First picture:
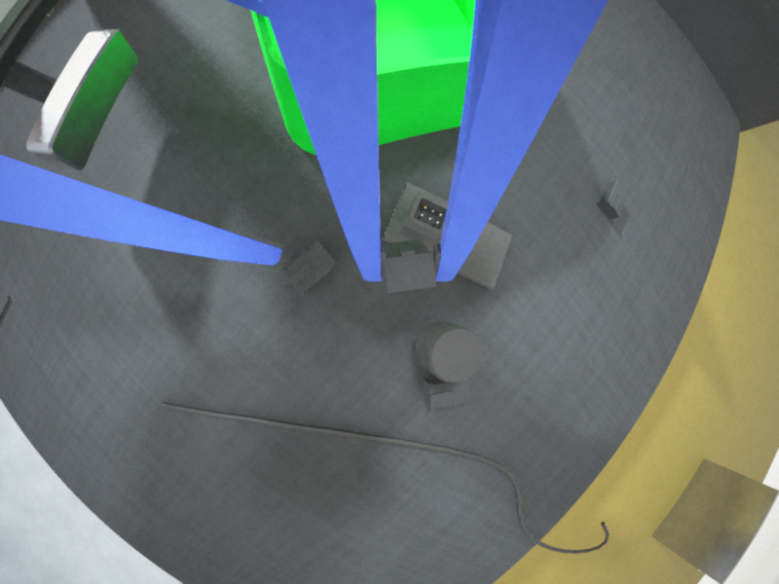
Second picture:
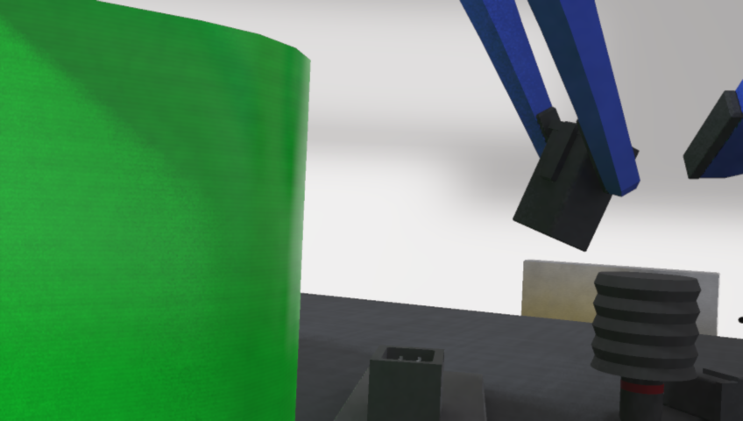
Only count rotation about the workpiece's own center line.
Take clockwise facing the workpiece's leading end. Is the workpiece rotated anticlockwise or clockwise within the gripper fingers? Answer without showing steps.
Clockwise
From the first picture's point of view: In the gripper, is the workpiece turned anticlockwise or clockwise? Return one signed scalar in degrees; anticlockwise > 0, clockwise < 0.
8
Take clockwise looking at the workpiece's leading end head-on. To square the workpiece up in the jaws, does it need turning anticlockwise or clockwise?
Anticlockwise
